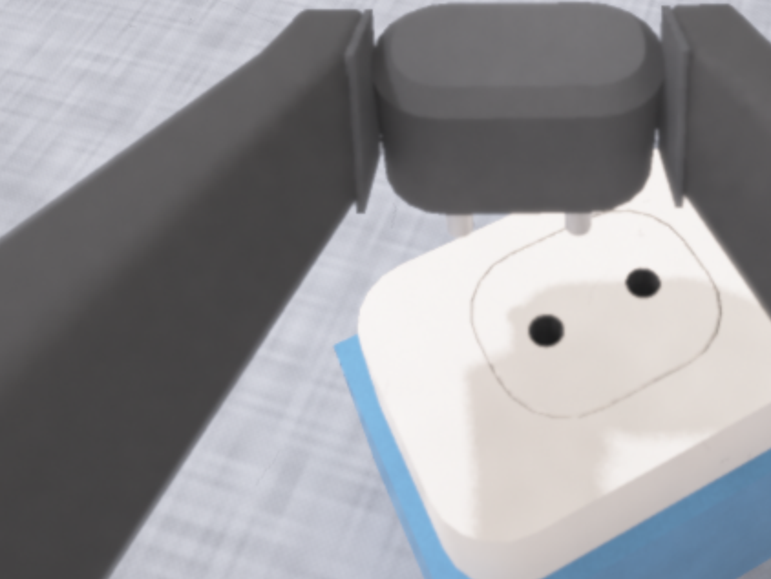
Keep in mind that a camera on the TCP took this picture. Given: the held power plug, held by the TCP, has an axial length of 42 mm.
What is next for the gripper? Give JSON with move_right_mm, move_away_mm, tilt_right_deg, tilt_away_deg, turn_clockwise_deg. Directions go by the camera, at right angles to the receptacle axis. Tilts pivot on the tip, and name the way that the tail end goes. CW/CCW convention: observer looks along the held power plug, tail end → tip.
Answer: {"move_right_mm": 12.2, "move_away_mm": -4.4, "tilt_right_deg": -3, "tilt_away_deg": -2, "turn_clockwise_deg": -26}
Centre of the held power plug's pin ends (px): (519, 228)
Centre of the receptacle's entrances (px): (595, 306)
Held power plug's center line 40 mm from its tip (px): (518, 53)
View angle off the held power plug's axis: 36°
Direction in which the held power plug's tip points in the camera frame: [-0.01, 0.71, 0.70]
